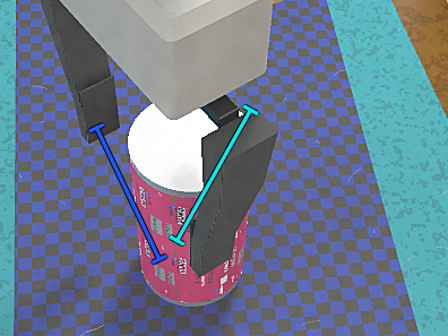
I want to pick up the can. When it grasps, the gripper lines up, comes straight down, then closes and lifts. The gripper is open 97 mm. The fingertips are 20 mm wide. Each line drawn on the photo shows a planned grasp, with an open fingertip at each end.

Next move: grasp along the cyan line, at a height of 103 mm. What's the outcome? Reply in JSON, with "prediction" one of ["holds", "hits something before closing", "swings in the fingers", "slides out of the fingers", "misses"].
{"prediction": "holds"}
